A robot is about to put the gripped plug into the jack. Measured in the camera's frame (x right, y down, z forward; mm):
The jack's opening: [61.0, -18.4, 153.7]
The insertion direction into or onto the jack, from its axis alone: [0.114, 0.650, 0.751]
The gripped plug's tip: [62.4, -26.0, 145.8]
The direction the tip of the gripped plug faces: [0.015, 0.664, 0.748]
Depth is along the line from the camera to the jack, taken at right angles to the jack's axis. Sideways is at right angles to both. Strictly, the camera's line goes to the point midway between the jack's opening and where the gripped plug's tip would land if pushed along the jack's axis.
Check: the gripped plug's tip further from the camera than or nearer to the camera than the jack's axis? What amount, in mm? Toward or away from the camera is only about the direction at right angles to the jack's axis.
Further, 2 mm

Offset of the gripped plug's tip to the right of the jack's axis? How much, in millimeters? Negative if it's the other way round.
2

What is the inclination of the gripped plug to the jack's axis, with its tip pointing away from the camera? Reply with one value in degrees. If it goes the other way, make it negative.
-3

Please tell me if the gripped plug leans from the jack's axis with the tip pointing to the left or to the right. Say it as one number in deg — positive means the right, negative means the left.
-5
